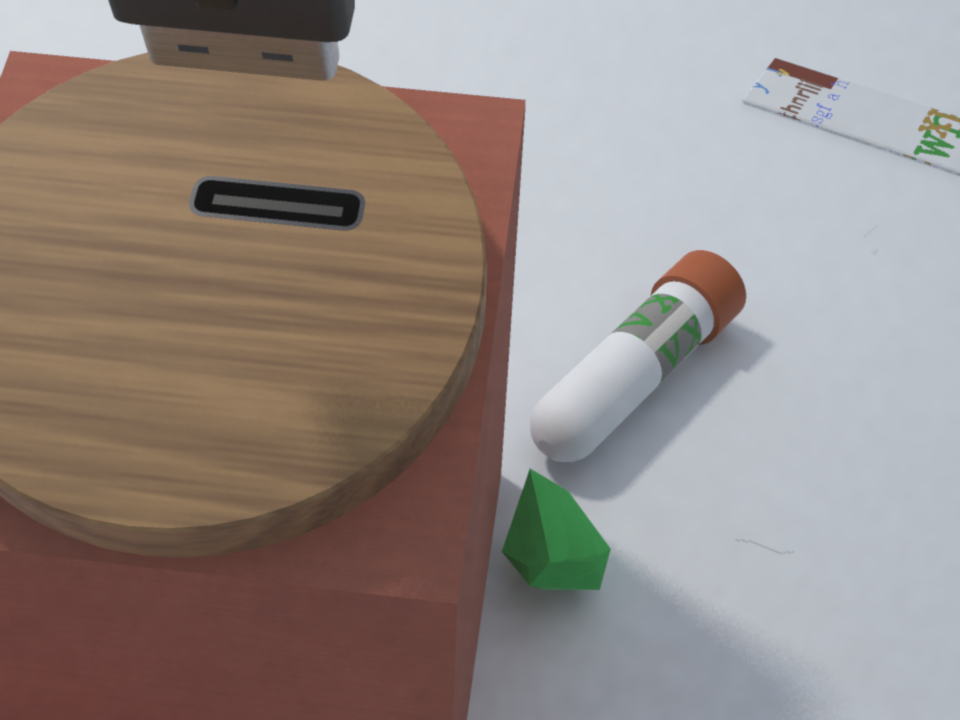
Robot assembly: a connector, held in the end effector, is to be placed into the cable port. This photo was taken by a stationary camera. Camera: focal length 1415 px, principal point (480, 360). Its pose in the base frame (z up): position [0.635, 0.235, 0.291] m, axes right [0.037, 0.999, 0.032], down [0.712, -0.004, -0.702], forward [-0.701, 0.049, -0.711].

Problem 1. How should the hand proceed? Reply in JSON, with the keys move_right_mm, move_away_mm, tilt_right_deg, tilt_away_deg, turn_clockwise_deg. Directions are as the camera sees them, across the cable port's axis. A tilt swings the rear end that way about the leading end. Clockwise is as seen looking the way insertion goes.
{"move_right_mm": 0.1, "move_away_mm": 0.0, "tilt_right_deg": 0, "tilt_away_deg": 0, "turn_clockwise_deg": 0}
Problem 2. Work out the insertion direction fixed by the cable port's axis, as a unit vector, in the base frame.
[-0.27, 0.04, -0.96]
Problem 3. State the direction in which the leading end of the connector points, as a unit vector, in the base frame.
[-0.26, 0.04, -0.96]
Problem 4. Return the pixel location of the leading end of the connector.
(244, 57)
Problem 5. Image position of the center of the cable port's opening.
(277, 203)
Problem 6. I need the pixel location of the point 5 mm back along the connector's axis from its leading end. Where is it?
(239, 35)
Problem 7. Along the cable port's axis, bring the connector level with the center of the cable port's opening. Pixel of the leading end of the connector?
(276, 203)
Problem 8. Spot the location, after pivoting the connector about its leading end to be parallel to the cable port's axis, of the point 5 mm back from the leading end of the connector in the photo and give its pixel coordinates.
(239, 35)
